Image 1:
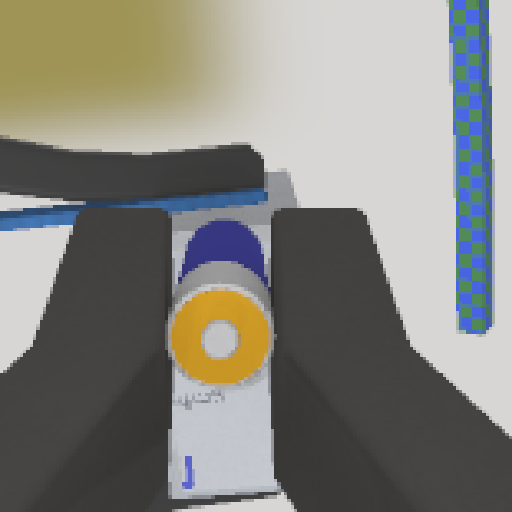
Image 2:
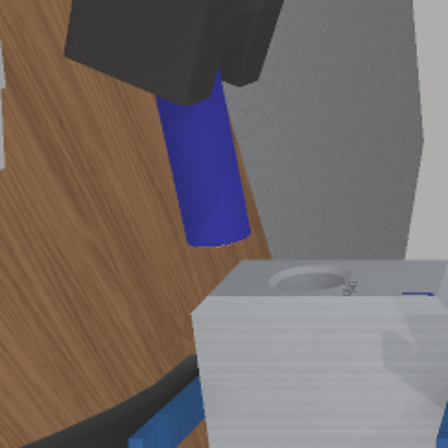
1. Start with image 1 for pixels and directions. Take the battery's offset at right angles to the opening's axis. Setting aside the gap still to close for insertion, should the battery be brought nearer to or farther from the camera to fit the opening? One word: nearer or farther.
farther
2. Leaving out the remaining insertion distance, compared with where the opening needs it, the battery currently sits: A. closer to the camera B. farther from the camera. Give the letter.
A
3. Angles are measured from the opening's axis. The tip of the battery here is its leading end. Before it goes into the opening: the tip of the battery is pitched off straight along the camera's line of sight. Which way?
Away from the lens
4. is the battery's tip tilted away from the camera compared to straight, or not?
yes
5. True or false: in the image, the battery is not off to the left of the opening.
False
